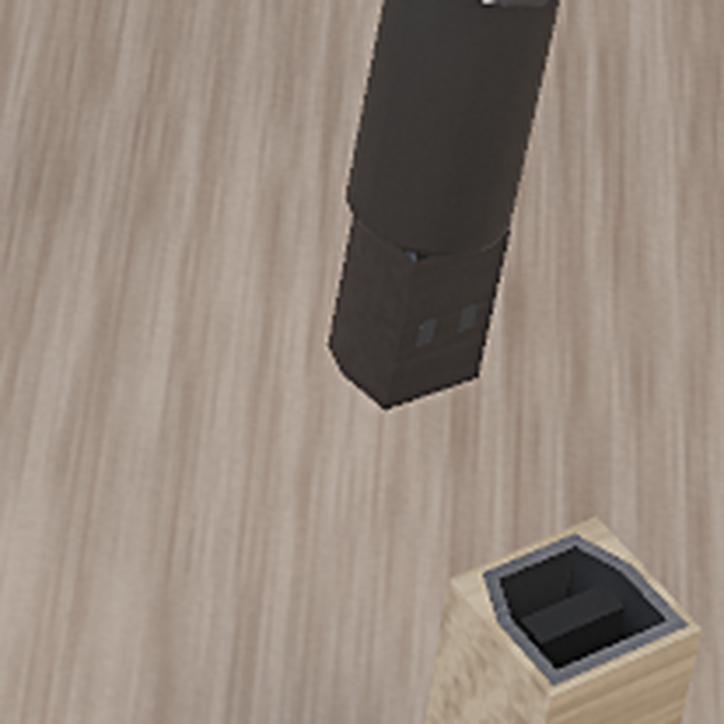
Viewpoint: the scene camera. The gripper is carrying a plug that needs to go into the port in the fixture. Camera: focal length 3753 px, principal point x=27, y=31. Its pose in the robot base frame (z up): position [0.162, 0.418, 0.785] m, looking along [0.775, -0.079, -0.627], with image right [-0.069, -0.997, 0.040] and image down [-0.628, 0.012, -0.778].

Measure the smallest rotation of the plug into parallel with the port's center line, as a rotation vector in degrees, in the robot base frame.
[-5, -8, 0]
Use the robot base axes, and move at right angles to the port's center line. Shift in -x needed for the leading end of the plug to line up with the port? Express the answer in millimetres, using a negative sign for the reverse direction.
19.7
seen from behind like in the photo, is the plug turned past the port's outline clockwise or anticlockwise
anticlockwise
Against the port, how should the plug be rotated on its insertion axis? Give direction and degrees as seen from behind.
Clockwise 5°
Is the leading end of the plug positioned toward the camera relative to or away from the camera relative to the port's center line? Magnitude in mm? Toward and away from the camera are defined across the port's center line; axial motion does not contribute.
away, 16.6 mm
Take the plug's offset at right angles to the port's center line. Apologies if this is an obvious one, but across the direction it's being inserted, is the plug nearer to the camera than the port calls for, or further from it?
further
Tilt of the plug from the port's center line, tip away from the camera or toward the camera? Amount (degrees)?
toward, 9°
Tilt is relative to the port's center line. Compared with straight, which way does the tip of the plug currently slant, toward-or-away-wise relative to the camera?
Toward the camera
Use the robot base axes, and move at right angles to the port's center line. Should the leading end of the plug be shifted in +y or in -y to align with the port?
-y
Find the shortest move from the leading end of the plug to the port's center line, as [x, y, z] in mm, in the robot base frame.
[-19.7, -8.3, 0.0]
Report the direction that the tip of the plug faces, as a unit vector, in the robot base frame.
[-0.14, 0.09, -0.99]
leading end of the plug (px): x=395, y=367
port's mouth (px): x=574, y=604
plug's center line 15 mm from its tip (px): x=435, y=173
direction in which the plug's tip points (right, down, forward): [-0.12, 0.86, 0.50]
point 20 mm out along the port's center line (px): x=619, y=368
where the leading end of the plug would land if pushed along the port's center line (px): x=393, y=381
